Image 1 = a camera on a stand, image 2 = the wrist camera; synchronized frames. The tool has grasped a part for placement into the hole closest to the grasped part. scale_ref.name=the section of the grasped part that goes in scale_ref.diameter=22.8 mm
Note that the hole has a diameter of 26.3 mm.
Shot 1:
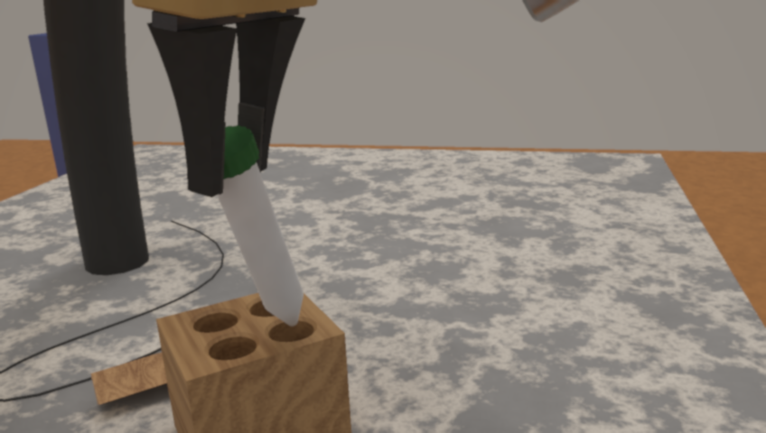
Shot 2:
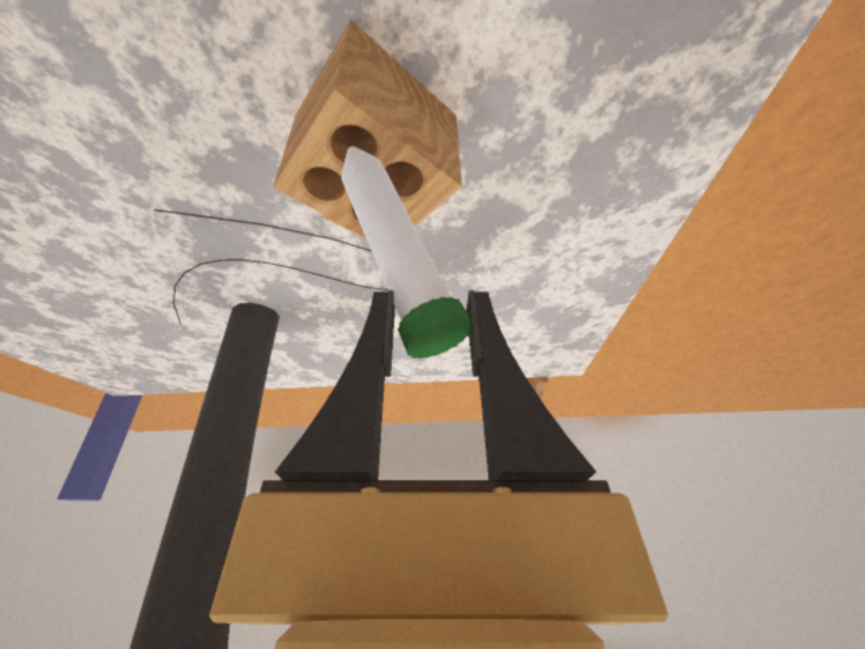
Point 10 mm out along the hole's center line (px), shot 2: [351, 160]
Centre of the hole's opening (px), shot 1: [291, 328]
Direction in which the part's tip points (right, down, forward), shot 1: [0.17, 0.75, 0.63]
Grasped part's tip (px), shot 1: [292, 322]
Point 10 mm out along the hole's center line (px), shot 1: [289, 313]
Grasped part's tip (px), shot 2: [352, 151]
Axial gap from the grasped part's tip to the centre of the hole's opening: 4.4 mm
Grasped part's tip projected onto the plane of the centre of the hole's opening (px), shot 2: [353, 146]
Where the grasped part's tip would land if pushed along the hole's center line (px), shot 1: [293, 328]
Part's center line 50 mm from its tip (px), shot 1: [268, 260]

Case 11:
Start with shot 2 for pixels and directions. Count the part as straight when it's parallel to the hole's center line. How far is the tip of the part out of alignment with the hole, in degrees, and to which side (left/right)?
21 degrees, left
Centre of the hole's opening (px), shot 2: [353, 149]

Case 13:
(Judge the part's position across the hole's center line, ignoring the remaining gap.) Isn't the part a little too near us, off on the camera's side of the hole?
Yes
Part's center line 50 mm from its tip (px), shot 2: [380, 211]

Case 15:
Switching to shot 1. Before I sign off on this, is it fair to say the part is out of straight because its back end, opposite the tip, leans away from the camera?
No
